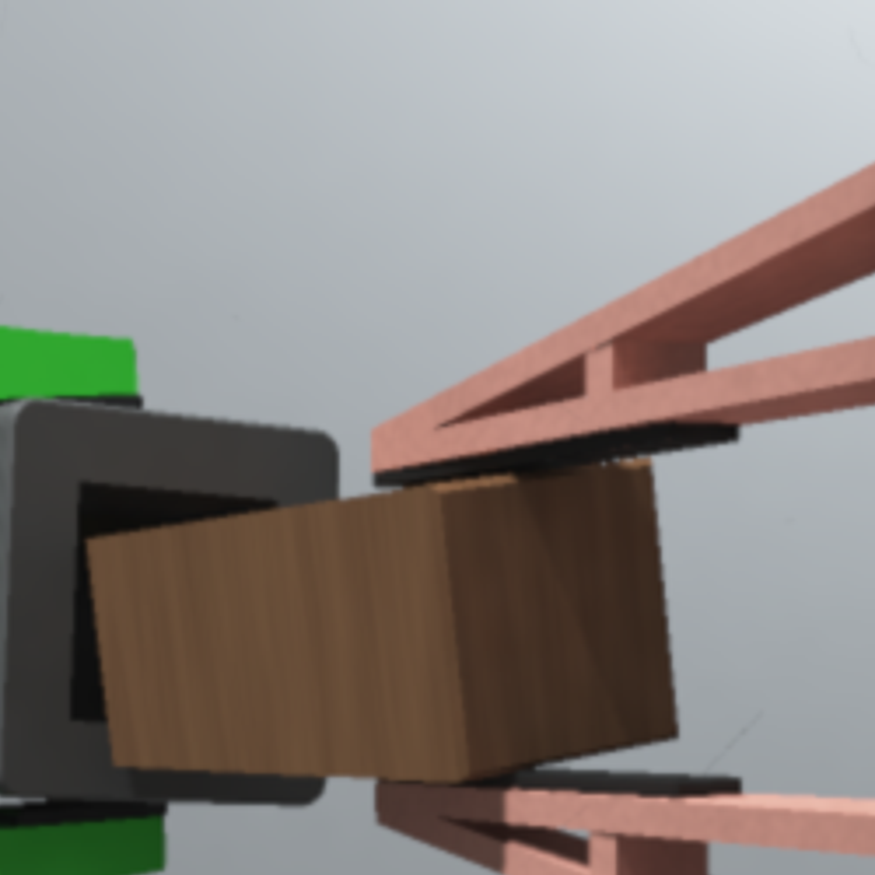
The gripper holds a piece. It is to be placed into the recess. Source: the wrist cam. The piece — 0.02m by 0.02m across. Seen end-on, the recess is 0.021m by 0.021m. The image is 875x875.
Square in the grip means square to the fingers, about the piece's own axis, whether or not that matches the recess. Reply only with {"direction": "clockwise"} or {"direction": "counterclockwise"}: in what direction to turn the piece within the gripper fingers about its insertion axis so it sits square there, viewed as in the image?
{"direction": "clockwise"}
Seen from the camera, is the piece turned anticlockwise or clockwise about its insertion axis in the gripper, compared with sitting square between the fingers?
Anticlockwise
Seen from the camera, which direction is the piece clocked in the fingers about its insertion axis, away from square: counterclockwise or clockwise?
counterclockwise
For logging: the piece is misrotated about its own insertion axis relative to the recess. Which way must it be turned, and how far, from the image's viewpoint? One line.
clockwise 11 degrees
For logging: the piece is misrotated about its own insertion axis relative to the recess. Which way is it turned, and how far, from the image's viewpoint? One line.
counterclockwise 11 degrees
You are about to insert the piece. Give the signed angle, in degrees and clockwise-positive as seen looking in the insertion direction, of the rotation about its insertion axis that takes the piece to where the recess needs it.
+11°
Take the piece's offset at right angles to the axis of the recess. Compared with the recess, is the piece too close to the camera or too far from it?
Too far
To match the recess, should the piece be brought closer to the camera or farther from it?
Closer
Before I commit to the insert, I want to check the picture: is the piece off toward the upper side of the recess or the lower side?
It's off toward the lower side in the picture.
